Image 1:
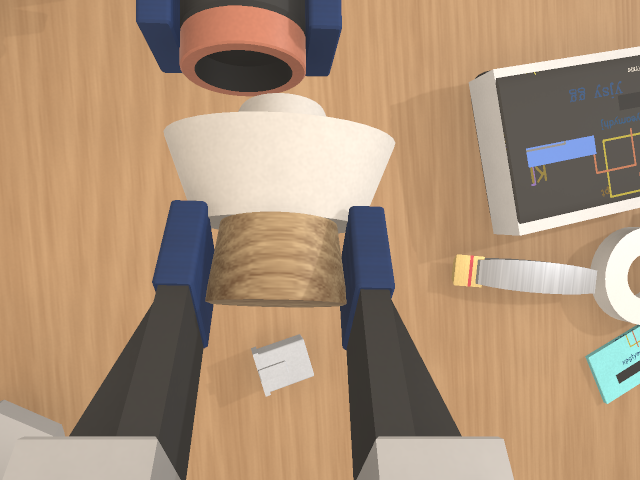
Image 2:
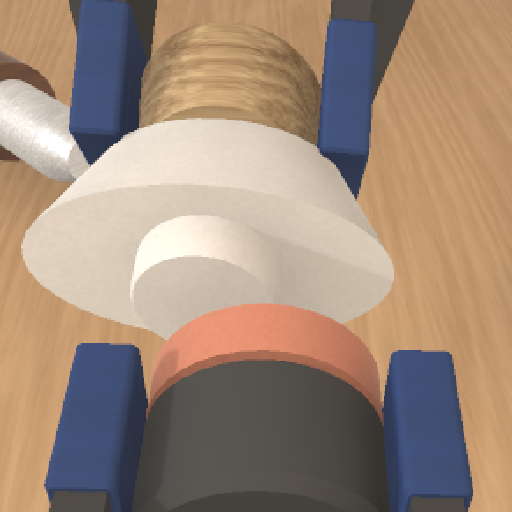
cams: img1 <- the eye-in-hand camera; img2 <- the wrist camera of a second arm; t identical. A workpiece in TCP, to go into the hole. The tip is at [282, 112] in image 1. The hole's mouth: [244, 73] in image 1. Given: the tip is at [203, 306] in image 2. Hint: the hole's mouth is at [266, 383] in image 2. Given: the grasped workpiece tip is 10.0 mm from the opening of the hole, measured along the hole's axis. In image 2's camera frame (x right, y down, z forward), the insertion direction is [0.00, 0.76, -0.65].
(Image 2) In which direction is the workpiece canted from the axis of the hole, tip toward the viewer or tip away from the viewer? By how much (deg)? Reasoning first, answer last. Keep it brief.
Tip at [203, 306]
30 mm back along its center line: [225, 151]
If it were straight, that would be at [218, 166]
The difference has a component of 16.0 px toward the viewer
At about 5.86 px/mm, that's 16.0 / 5.86 = 2.7 mm
Its rear end leans asin(2.7 / 30) = 5° that way, so its tip points away from the viewer
Answer: away, 5°
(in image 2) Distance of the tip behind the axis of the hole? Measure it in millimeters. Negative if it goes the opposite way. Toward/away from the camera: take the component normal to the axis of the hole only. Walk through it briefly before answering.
Image 2: tip at [203, 306], hole at [266, 383]
Image 1: tip at [282, 112], hole at [244, 73]
Let g be the gap along the axis, d the offset away from image 2's camera, and s the offset to the right in image 2
s ≈ -8.4 mm
In image 2 it looks 9.4 mm out along the axis: 0.75 g - 0.66 d - 0.04 s = 9.4
In image 1 it looks 7.6 mm out along the axis: 0.91 g + 0.4 d + 0.05 s = 7.6
Solving: g = 9.9 mm, d = -2.5 mm
Answer: -2.5
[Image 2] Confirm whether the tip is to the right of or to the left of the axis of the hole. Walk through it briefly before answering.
Tip at [203, 306], hole at [266, 383]
Gap along the axis ≈ 10.0 mm
Pushed straight in, it lands at [197, 364]
Its miss has a component of 70.7 px to the left
Scale that way ≈ 8.4 px/mm
Offset = 70.7 / 8.4 = 8.4 mm
Answer: left
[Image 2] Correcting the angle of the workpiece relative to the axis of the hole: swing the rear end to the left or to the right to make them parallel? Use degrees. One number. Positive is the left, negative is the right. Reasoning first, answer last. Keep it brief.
Tip at [203, 306]
30 mm back along its center line: [225, 151]
If it were straight, that would be at [218, 166]
The difference has a component of 7.1 px to the right
At about 6.86 px/mm, that's 7.1 / 6.86 = 1.0 mm
Its rear end leans asin(1.0 / 30) = 2° that way, so its tip points to the left
Answer: 2
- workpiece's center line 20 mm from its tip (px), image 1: [279, 204]
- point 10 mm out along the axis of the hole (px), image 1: [244, 117]
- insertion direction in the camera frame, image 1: [-0.02, -1.00, 0.09]
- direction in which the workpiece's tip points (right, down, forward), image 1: [0.01, -0.98, 0.18]
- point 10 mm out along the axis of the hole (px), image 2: [268, 325]
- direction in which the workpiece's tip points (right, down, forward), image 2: [-0.04, 0.82, -0.58]
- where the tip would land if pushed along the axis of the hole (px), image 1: [282, 67]
